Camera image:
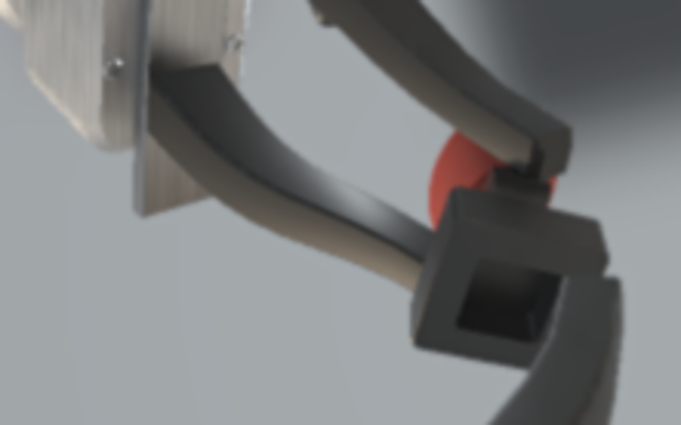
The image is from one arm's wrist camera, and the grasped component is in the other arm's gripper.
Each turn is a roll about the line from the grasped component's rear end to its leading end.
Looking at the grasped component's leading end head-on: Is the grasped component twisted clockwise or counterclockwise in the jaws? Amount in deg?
Clockwise, 8.0 degrees
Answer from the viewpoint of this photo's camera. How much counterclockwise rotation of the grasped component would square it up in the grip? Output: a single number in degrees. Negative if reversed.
+8.0
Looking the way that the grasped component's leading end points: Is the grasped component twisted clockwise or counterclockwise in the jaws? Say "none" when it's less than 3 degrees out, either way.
Counterclockwise
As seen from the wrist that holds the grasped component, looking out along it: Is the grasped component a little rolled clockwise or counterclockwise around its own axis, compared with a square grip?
Counterclockwise
